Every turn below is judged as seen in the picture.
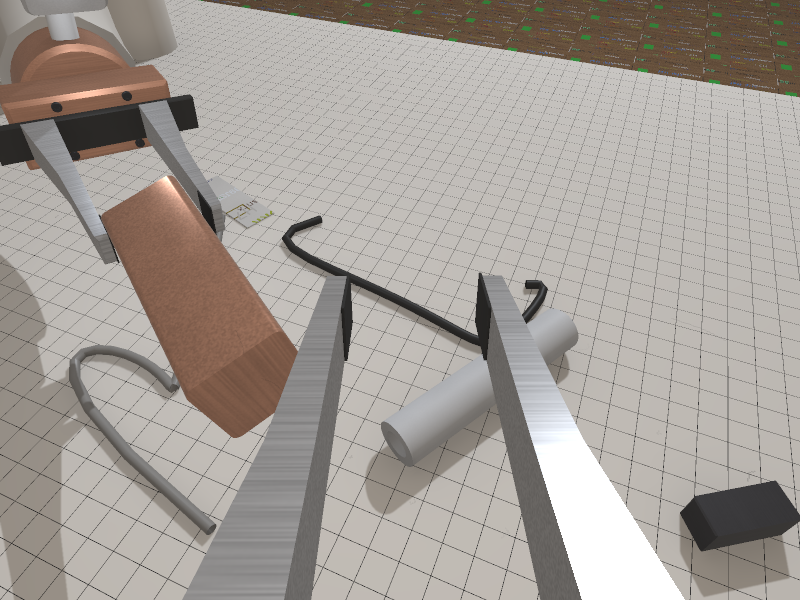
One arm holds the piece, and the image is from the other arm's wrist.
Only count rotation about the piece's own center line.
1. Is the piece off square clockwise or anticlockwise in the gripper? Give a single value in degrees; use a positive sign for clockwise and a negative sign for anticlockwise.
-20
